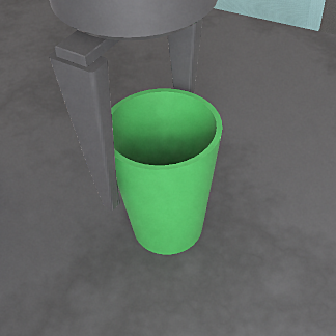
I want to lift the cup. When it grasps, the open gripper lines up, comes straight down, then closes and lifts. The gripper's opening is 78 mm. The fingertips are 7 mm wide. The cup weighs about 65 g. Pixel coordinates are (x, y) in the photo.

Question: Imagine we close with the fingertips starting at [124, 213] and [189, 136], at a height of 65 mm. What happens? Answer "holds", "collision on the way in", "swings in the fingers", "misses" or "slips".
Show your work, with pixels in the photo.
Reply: Way in: a finger hits the cup at [185, 94].
Answer: collision on the way in
